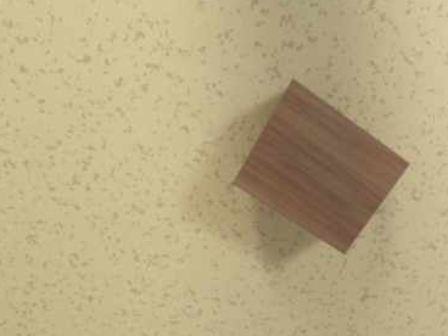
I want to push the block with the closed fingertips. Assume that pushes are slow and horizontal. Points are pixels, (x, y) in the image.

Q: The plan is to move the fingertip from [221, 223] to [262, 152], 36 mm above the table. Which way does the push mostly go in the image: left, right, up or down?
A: up

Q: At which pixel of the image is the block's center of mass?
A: [319, 166]

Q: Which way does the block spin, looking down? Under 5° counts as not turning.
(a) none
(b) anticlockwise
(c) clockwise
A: c
